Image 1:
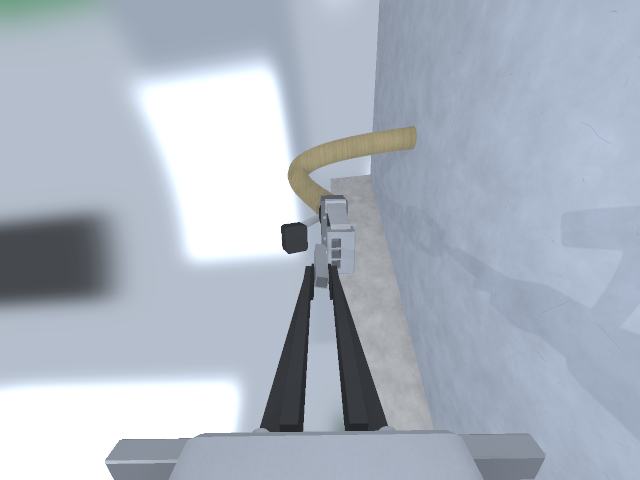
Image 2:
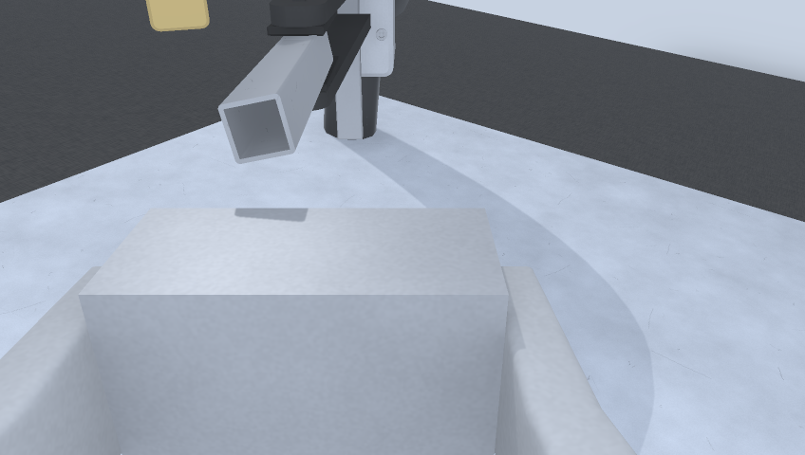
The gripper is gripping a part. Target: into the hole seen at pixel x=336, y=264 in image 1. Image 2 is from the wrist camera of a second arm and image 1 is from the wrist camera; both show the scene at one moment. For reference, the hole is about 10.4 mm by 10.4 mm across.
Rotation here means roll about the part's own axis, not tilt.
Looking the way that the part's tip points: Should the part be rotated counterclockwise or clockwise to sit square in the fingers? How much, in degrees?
11.2° counterclockwise

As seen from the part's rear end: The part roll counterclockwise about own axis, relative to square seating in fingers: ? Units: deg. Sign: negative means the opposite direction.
-11.2

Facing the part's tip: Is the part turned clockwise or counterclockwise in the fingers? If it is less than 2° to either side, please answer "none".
Counterclockwise

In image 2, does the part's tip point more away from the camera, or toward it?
Toward
